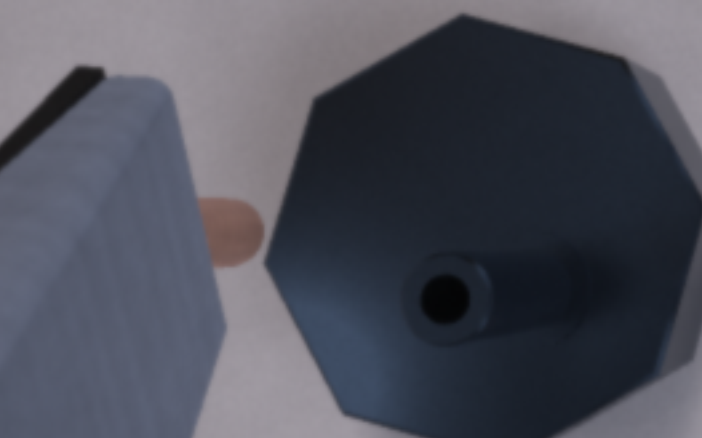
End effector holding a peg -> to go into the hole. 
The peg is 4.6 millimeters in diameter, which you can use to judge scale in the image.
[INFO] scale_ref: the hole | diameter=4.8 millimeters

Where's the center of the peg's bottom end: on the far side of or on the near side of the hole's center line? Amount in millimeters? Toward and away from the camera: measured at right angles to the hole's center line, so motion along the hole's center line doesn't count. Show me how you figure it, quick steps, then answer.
Tip at (230, 232), hole at (445, 299)
Gap along the axis ≈ 47.6 mm
Pushed straight in, it lands at (447, 235)
Its miss has a component of 3.8 px to the near side
Scale that way ≈ 10.47 px/mm
Offset = 3.8 / 10.47 = 0.4 mm
Answer: Near side, 0.4 mm

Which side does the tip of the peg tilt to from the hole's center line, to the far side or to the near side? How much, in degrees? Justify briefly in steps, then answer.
If it were straight, the peg would be seen about 24° from end-on
It's seen about 17° from end-on
Its rear end leans 24 - 17 = 7° to the near side, so its tip points to the far side
Answer: Far side, 7°
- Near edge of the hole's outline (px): (470, 298)
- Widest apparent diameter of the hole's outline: 51 px
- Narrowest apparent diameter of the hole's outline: 50 px
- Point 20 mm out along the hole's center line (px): (371, 307)
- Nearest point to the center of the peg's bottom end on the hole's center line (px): (225, 323)
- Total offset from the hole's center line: 6.0 mm
